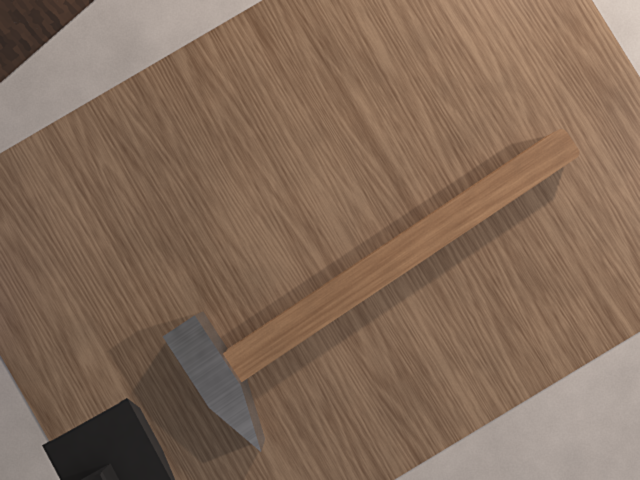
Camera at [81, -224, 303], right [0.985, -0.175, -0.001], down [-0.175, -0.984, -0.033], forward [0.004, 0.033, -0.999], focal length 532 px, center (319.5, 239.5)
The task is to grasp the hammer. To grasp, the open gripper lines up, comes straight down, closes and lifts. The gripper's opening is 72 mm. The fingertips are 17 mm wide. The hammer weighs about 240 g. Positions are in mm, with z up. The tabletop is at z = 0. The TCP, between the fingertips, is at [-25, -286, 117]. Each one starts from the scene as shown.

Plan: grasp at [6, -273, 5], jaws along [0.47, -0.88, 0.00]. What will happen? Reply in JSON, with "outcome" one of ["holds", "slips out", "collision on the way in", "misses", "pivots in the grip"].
{"outcome": "collision on the way in"}

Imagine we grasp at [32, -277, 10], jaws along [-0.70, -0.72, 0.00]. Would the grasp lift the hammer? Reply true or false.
false

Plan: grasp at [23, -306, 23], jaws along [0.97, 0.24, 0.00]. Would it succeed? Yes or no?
No

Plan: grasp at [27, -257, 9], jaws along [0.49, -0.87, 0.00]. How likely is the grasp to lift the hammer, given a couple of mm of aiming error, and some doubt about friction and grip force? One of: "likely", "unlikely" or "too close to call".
too close to call
